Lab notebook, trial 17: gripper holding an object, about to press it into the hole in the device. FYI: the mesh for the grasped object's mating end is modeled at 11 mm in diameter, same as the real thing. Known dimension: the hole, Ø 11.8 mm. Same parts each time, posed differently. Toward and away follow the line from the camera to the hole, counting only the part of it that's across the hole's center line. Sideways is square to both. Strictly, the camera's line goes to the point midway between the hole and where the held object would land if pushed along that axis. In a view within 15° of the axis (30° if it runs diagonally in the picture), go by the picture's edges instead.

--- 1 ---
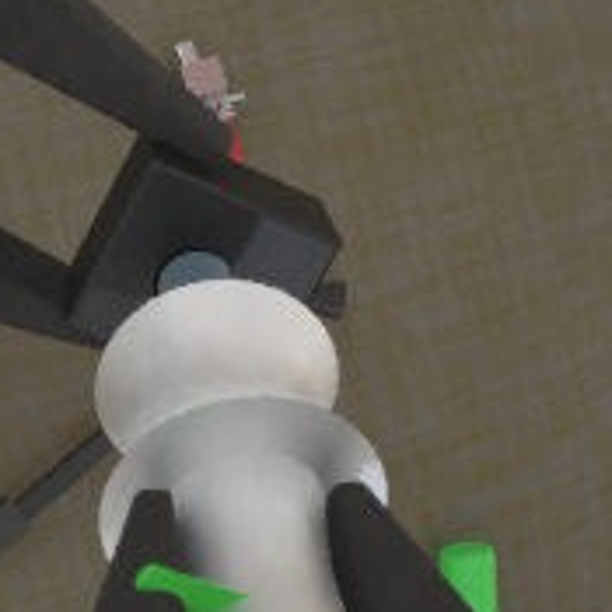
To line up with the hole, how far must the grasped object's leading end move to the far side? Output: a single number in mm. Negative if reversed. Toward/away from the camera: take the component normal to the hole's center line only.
0
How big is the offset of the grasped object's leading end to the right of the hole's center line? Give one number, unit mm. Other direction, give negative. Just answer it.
0
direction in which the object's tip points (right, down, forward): [-0.01, -0.35, 0.94]

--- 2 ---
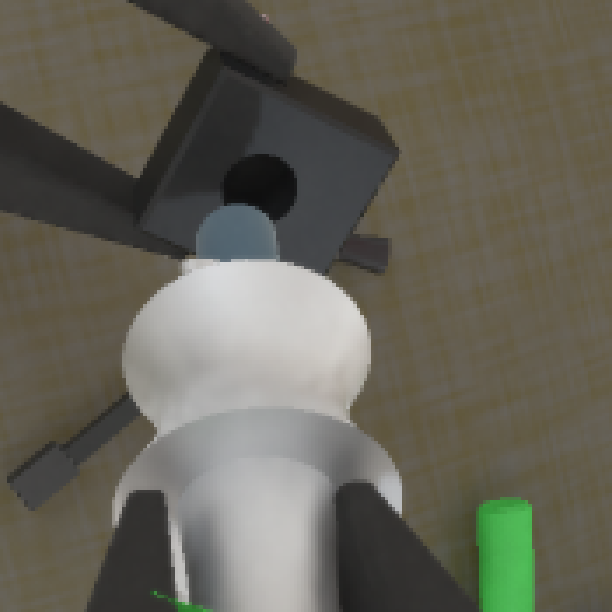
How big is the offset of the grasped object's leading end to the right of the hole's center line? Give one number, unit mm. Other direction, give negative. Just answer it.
-5
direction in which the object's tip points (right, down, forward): [0.07, -0.48, 0.88]

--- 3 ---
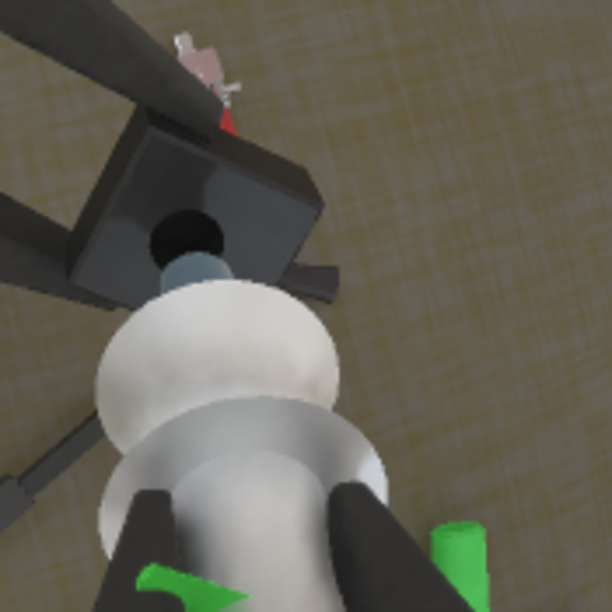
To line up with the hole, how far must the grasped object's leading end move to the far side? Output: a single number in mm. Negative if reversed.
0
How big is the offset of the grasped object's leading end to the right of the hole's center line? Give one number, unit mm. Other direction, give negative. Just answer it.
0
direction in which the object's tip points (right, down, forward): [-0.01, -0.35, 0.94]

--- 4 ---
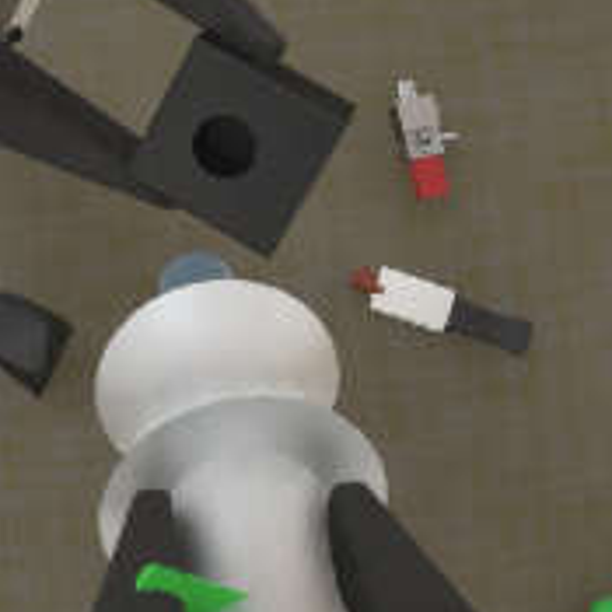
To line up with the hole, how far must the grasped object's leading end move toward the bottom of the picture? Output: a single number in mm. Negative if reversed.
-10
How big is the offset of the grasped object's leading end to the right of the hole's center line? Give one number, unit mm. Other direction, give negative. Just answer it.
5
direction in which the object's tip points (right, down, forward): [-0.01, -0.35, 0.94]

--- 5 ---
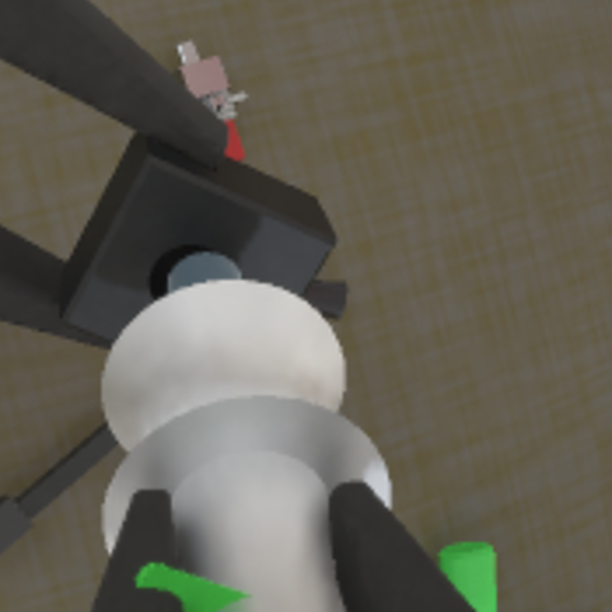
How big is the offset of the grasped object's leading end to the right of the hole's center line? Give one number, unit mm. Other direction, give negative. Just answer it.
2
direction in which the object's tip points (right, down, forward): [0.01, -0.35, 0.94]

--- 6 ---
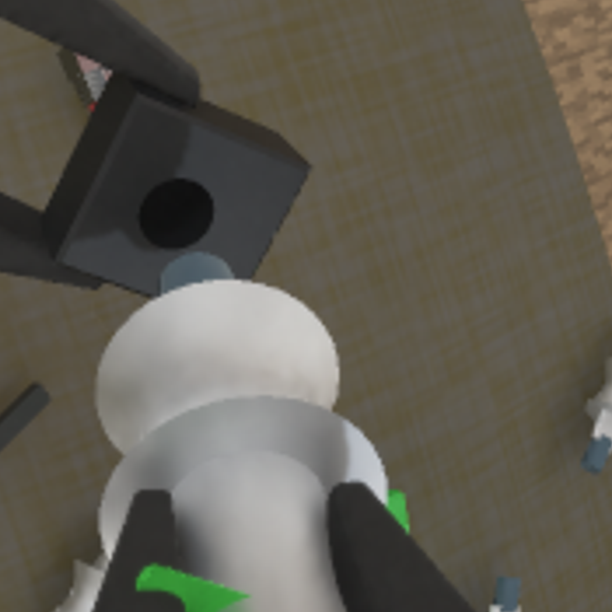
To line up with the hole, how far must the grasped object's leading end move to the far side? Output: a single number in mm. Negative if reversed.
-5
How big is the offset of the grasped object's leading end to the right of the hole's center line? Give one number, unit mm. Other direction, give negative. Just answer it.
-3
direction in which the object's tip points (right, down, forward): [-0.01, -0.35, 0.94]

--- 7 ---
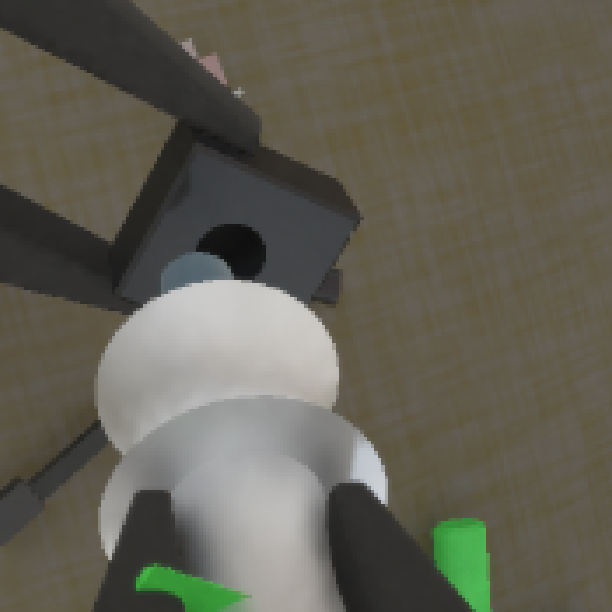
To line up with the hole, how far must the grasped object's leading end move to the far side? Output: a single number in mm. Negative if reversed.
7
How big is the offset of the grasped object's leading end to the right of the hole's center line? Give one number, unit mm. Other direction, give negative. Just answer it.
-6
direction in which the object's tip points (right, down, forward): [-0.01, -0.35, 0.94]

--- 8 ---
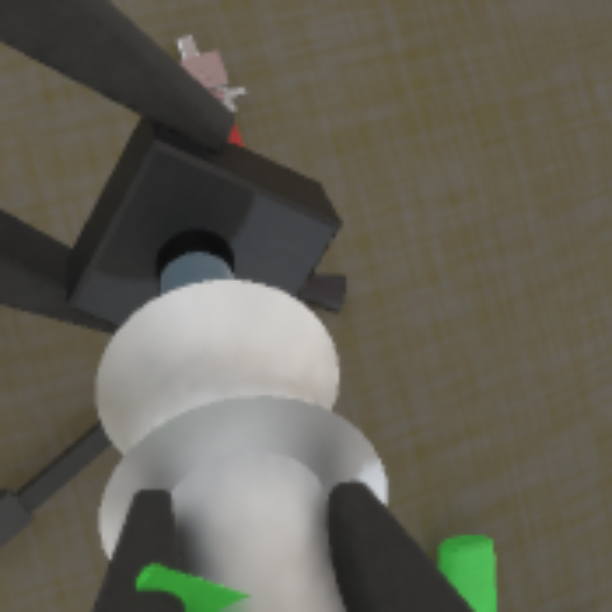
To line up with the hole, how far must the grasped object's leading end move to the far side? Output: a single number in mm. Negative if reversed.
-2
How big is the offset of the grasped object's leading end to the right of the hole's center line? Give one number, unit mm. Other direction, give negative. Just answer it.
0
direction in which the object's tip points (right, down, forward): [-0.01, -0.35, 0.94]
